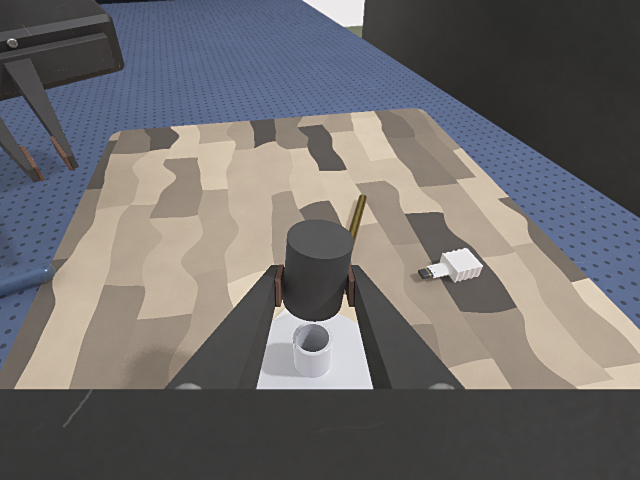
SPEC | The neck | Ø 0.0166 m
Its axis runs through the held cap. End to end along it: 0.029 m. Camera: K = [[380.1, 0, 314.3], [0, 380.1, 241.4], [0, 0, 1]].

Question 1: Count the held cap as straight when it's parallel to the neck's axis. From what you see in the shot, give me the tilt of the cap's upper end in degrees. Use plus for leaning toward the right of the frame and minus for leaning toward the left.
6°
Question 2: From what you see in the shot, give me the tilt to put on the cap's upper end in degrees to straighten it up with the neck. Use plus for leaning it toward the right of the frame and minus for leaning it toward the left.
-6°
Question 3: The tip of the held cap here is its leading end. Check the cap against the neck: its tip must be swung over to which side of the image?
Right
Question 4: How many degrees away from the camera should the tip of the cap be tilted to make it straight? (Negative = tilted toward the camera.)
6°
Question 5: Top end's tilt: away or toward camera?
away
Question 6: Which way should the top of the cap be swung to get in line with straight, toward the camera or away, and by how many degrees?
Toward the camera, 6°
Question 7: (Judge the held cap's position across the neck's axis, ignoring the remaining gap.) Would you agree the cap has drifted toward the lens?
No
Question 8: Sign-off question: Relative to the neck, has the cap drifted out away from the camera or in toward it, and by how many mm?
Out away from the camera, 1.7 mm
